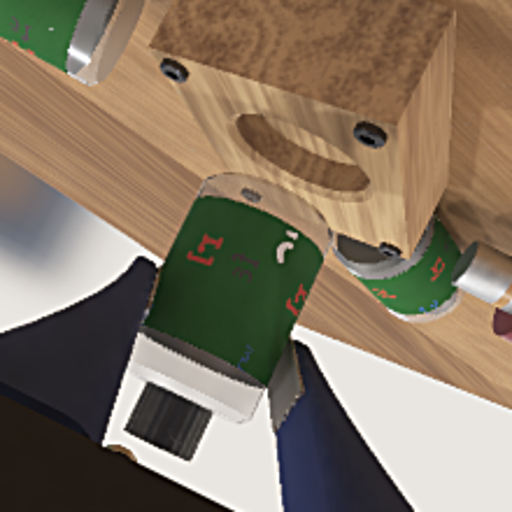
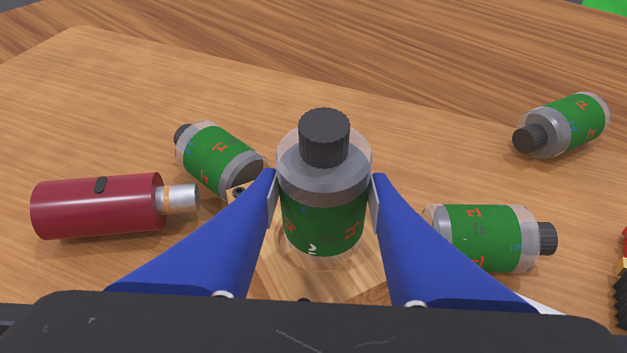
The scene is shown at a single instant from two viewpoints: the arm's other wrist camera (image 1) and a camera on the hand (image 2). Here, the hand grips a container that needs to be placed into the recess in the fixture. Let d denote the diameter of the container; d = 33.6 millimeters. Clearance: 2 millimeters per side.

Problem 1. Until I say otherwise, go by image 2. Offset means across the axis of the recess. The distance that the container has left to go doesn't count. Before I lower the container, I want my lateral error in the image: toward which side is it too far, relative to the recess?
The right.
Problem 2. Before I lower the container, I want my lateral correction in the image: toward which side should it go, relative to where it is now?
The left.
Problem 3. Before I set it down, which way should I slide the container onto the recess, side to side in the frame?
Left
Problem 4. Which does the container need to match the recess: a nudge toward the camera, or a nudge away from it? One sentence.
It needs a nudge away from the camera.
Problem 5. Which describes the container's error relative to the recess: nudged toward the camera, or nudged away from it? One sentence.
It's nudged toward the camera.
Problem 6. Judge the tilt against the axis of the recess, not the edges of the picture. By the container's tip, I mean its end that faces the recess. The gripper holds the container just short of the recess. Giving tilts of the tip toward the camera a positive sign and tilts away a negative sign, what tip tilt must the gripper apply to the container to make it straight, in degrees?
+5°
